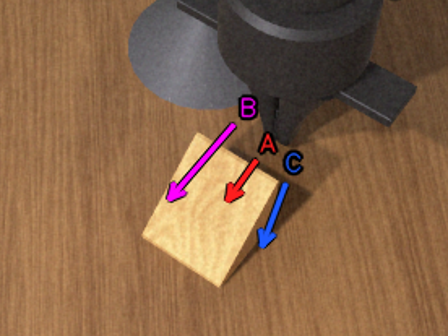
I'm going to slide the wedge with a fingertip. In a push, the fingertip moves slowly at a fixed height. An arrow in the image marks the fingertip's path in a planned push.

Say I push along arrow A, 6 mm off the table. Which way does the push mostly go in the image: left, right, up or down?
down

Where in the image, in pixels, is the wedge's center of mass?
(216, 206)

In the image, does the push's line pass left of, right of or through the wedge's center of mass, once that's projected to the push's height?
Through it

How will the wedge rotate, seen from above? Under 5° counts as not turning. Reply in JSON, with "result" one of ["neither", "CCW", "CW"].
{"result": "neither"}
